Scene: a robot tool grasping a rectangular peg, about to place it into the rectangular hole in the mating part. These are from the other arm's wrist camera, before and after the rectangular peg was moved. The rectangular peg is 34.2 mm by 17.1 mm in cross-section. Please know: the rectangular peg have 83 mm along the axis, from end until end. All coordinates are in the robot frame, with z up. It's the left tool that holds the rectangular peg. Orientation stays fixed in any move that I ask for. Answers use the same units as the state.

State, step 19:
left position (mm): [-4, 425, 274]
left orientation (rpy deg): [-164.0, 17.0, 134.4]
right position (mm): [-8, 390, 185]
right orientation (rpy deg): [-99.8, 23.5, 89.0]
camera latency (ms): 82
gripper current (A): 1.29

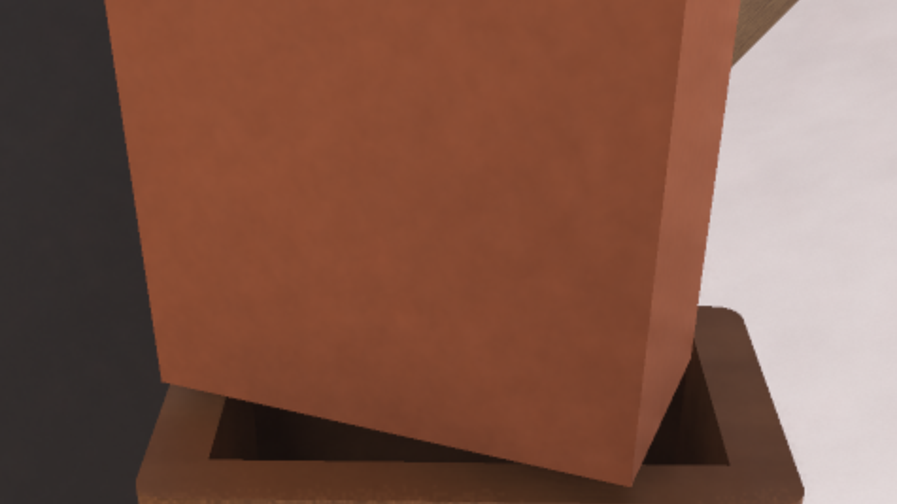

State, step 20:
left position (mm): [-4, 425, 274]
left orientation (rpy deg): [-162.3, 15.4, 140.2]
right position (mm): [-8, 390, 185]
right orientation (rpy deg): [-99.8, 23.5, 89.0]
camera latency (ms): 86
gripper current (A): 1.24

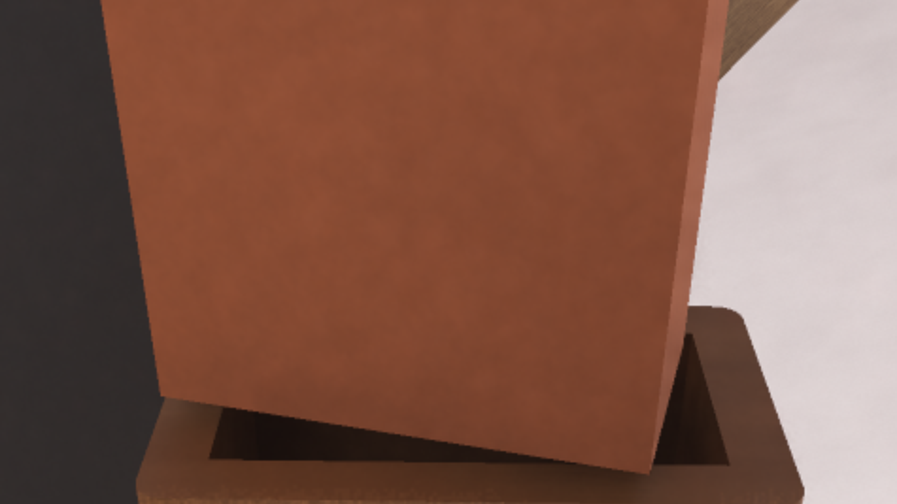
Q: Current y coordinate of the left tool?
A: 425
